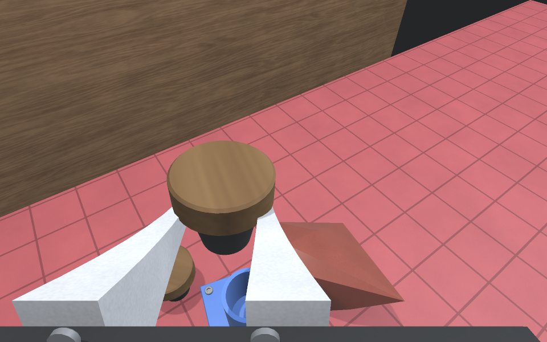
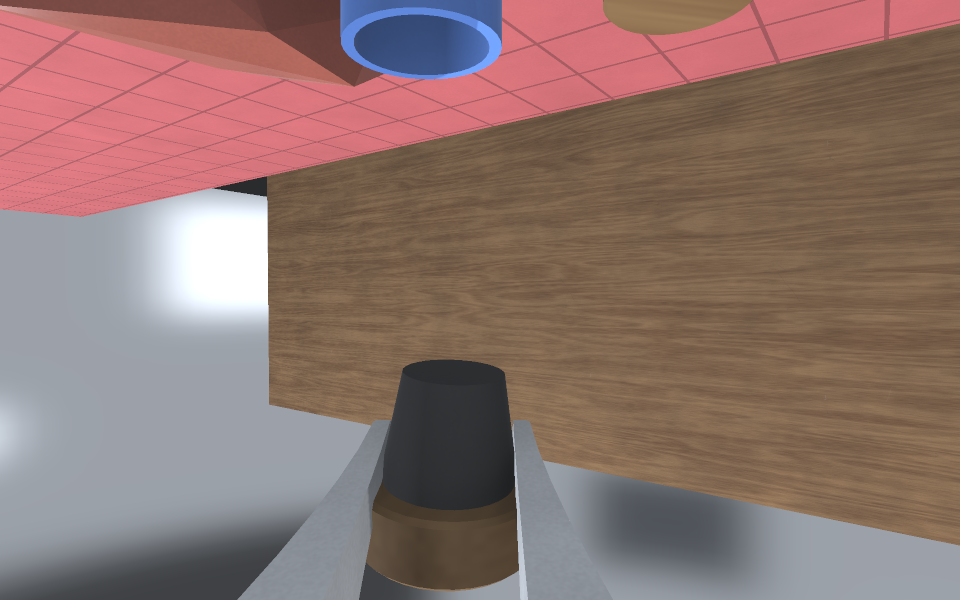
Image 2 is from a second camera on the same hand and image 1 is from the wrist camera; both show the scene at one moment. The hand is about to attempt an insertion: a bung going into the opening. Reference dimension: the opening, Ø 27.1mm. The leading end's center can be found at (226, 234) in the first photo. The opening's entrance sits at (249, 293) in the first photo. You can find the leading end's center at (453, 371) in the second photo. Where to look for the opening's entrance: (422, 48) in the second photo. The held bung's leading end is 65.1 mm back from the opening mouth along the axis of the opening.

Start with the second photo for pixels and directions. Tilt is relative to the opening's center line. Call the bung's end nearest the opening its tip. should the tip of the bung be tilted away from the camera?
yes
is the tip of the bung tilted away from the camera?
no
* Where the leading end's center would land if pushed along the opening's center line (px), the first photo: (238, 294)
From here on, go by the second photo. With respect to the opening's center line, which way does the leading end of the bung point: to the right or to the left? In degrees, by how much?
3° right
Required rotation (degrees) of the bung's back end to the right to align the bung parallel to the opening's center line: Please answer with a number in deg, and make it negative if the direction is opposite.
3
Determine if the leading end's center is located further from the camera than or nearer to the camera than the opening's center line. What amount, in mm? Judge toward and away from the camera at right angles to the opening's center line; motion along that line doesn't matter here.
1.0 mm nearer
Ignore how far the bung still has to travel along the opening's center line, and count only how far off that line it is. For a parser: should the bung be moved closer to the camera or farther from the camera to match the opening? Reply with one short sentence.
It should be moved farther from the camera.
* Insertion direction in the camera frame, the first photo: [0.00, 0.68, 0.73]
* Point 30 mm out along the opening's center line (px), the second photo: (423, 197)
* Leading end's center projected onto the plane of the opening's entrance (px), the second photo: (452, 47)
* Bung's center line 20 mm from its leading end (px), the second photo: (449, 465)
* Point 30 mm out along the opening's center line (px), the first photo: (246, 270)
